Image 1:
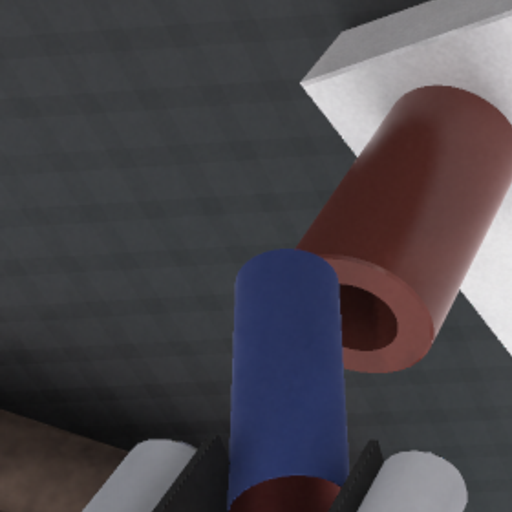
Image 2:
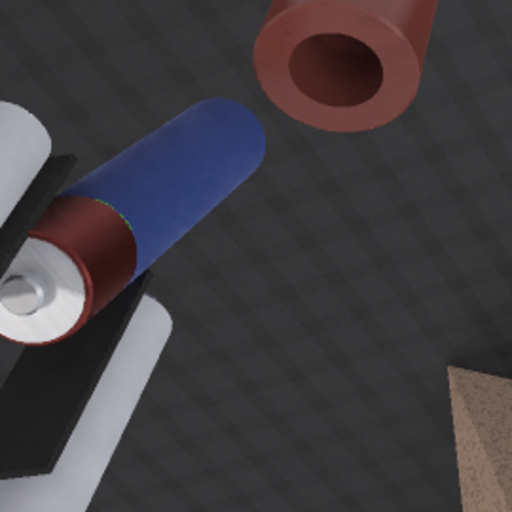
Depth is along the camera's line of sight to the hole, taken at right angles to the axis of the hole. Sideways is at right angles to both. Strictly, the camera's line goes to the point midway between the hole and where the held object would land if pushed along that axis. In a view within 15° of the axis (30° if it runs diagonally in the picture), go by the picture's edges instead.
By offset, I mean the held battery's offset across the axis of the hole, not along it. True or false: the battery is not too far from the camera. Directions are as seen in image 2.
False

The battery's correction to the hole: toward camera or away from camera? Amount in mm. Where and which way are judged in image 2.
Toward camera, 8 mm.

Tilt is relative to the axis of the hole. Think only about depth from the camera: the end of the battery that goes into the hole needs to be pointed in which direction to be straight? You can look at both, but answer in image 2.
Toward the camera

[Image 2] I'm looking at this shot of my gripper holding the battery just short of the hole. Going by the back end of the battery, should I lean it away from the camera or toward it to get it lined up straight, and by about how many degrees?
Away from the camera, 19°

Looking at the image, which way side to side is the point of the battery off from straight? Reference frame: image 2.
Right

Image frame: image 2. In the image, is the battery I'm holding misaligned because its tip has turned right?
Yes

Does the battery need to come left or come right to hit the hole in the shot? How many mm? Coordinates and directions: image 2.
Right, 10 mm

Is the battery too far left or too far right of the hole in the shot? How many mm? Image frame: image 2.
Left, 10 mm
